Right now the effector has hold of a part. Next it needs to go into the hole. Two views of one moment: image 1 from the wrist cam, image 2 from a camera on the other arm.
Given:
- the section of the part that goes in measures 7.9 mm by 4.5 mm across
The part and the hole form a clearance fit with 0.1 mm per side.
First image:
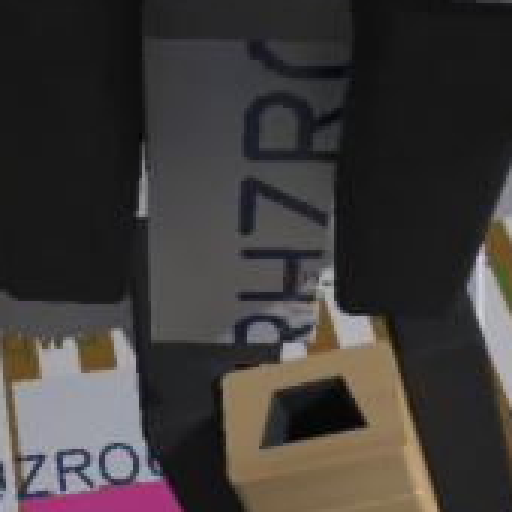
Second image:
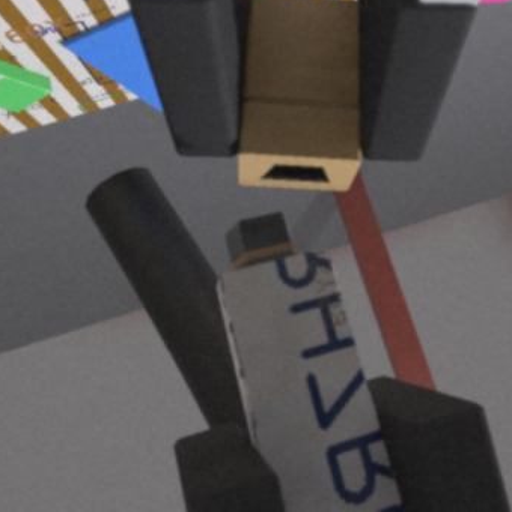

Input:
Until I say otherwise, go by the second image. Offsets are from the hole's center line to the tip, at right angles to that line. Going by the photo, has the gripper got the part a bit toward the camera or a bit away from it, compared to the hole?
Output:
A bit toward the camera, 3.1 mm.

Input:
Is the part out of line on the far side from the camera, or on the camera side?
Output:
On the camera side, 3.1 mm.

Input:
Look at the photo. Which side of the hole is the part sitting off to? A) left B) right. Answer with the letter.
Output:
A

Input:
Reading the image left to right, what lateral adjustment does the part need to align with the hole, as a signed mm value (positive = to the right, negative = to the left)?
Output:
+4.4 mm

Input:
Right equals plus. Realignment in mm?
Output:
4.4 mm

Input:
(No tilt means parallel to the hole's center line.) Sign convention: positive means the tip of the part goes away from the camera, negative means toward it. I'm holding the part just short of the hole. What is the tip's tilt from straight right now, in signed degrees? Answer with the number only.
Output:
-3

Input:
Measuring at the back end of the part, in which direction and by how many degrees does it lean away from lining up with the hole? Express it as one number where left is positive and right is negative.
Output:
-17°

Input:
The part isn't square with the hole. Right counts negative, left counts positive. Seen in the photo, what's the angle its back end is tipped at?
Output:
-17°
